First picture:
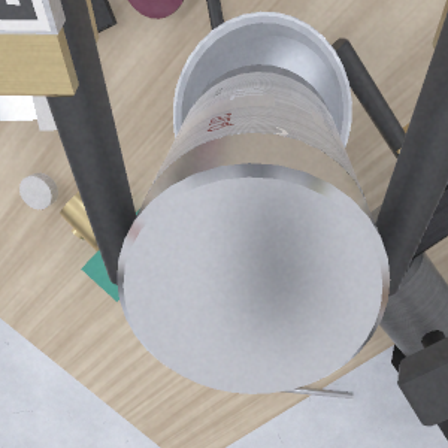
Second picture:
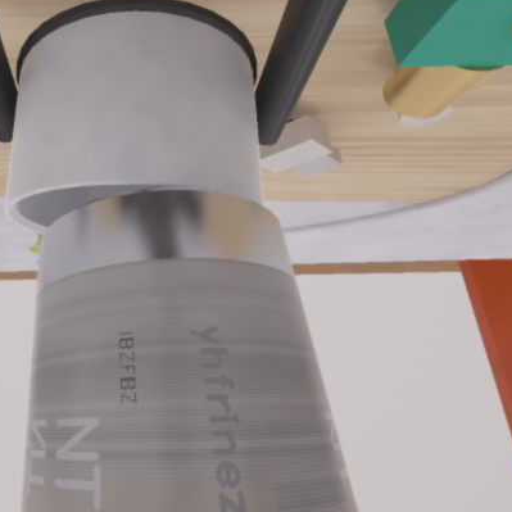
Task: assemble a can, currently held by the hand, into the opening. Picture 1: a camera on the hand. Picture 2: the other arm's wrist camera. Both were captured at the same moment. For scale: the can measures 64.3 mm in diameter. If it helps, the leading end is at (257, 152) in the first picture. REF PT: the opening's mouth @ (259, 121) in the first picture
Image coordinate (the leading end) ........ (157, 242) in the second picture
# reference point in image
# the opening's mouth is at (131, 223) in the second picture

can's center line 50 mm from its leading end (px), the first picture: (255, 199)
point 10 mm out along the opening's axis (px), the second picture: (131, 256)
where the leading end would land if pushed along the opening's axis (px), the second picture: (157, 216)
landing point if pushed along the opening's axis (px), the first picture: (259, 150)
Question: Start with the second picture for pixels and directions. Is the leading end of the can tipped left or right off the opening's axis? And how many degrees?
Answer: left, 4 degrees
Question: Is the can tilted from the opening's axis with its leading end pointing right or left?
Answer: left
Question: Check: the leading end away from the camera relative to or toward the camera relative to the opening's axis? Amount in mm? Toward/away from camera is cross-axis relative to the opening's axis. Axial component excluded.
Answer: toward, 8 mm
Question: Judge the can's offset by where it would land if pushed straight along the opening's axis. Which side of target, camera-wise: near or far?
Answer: Near.
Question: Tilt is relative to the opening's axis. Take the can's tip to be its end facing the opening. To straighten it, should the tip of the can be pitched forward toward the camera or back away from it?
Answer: The tip should be pitched forward toward the camera.
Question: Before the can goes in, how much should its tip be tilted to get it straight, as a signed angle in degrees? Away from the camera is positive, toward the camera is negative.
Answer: -13°
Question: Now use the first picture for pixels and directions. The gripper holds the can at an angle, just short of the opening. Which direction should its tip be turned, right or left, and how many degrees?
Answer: Right, 5 degrees
